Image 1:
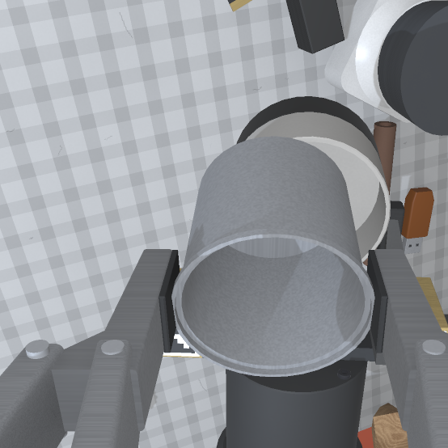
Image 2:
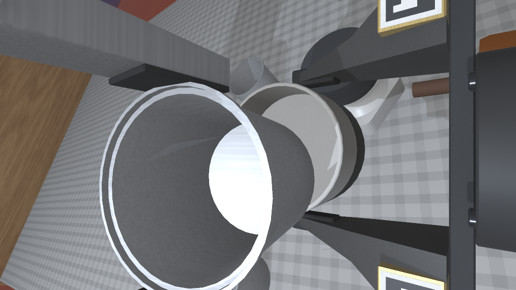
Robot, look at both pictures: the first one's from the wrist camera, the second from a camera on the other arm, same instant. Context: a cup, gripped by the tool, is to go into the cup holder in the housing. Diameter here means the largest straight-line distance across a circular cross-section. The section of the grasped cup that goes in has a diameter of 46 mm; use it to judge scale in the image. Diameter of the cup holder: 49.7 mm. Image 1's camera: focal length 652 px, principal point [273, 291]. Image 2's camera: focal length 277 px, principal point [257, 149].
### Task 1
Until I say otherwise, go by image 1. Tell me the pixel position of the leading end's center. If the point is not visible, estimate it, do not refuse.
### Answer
[273, 202]
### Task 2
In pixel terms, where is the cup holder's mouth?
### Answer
[307, 215]
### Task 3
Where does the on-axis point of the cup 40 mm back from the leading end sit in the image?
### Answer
[273, 293]
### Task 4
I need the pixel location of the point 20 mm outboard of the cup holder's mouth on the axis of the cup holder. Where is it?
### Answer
[308, 248]
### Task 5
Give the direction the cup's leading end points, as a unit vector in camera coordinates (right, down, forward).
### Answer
[0.00, -0.70, 0.72]
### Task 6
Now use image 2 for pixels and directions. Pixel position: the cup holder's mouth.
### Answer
[275, 149]
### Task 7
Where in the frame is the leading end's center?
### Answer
[256, 177]
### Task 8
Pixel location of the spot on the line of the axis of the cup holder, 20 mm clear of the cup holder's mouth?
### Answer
[245, 149]
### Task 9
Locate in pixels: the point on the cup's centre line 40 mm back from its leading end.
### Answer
[191, 187]
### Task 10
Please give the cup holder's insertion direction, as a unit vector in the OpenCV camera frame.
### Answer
[0.55, 0.00, 0.84]
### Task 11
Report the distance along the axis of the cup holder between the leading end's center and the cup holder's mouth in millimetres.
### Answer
4 mm
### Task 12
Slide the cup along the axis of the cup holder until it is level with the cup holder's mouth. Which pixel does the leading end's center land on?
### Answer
[261, 176]
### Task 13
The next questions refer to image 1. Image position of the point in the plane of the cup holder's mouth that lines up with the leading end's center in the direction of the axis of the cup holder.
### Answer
[273, 196]
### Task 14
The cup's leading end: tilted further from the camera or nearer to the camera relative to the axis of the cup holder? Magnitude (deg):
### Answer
Nearer, 8 degrees
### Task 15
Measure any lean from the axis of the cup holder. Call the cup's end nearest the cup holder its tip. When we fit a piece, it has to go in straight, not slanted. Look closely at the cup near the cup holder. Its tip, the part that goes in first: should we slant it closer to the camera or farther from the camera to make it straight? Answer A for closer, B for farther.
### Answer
B
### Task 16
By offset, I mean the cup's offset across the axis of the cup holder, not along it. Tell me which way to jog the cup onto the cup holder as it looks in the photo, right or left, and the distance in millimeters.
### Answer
Right, 11 millimeters
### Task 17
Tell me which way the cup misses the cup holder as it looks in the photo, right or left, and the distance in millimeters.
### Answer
Left, 11 millimeters
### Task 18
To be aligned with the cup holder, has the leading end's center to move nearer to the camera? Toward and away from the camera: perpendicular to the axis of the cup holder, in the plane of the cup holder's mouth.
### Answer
No
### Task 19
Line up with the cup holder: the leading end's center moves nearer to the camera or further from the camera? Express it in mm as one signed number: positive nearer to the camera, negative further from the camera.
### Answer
-7
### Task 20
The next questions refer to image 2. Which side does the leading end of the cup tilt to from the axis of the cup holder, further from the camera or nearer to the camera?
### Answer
Further
